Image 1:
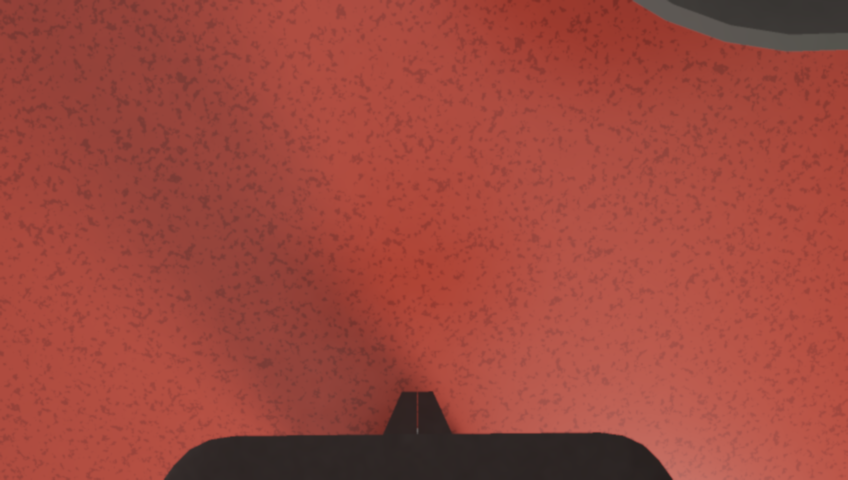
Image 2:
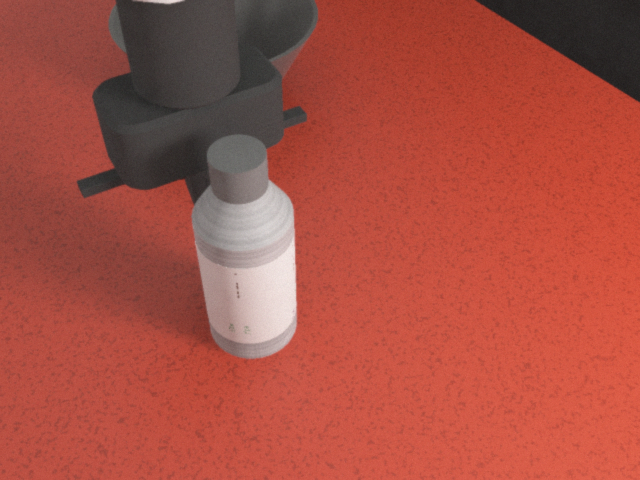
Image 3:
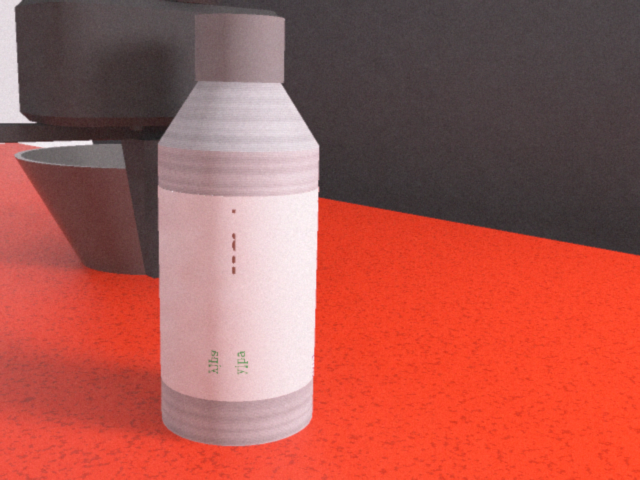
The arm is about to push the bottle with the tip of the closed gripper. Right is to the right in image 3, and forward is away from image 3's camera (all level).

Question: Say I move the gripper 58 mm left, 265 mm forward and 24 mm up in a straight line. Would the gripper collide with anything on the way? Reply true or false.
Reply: true
